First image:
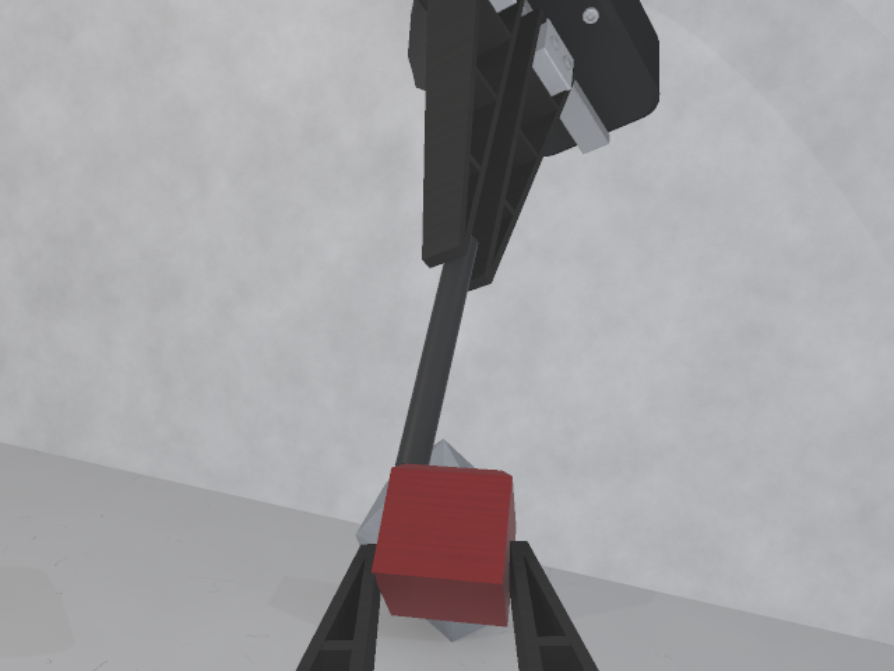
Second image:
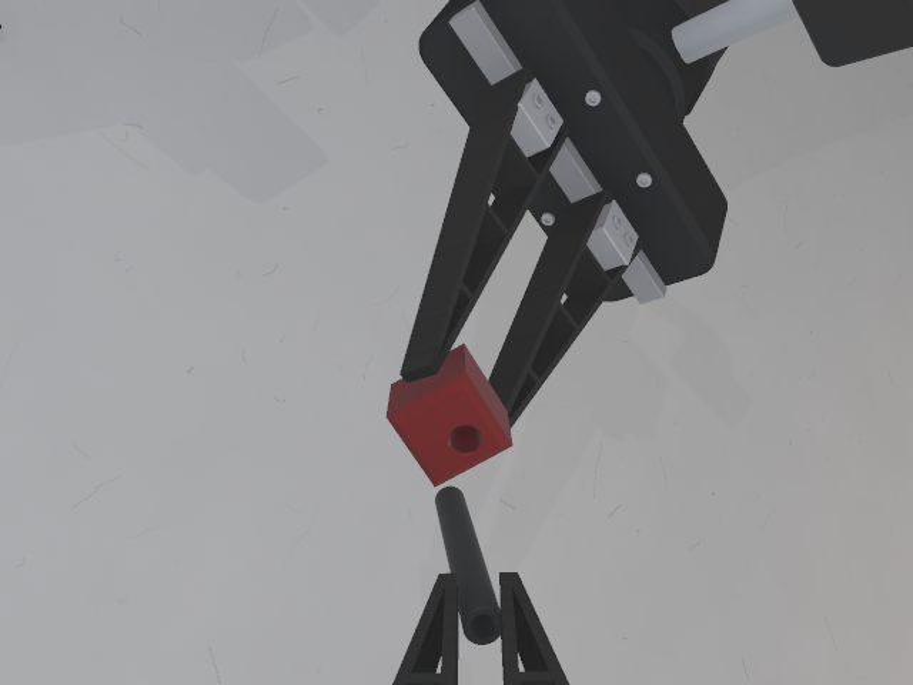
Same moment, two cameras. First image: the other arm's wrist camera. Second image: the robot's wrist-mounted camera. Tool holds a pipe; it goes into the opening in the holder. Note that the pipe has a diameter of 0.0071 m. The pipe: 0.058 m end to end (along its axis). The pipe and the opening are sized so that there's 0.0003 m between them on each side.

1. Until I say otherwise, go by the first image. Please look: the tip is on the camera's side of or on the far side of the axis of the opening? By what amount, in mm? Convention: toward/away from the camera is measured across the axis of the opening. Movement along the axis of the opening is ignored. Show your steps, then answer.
The first image: tip at x=411, y=468, opening at x=441, y=481
The second image: tip at x=449, y=500, opening at x=465, y=440
Let g be the gap along the axis, d the offset away from the first image's camera, and s the offset to the right in the first image
s ≈ -6.5 mm
In the first image it looks 1.7 mm out along the axis: 0.9 g - 0.44 d - 0.01 s = 1.7
In the second image it looks 14.0 mm out along the axis: 0.45 g + 0.56 d - 0.69 s = 14.0
Solving: g = 7.3 mm, d = 11.2 mm
Answer: Far side, 11.2 mm
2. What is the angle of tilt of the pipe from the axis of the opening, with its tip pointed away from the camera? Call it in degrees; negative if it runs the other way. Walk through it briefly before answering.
Tip at x=411, y=468
50 mm back along its center line: x=457, y=269
If it were straight, that would be at x=442, y=288
The difference has a component of 23.5 px towards the camera
At about 2.69 px/mm, that's 23.5 / 2.69 = 8.7 mm
Its rear end leans asin(8.7 / 50) = 10° that way, so its tip points away from the camera
Answer: 10
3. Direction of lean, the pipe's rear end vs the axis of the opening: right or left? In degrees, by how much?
Right, 3°
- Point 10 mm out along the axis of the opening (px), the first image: x=448, y=437
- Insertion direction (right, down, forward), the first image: [-0.13, 0.80, -0.58]
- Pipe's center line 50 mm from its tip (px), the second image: x=477, y=603
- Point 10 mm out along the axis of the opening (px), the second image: x=466, y=459
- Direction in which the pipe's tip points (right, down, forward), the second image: [-0.10, -0.20, 0.97]
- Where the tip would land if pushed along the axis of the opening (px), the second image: x=449, y=485
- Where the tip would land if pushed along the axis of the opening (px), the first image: x=405, y=500
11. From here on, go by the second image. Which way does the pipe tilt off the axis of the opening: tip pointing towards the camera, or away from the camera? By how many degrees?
Away, 9°
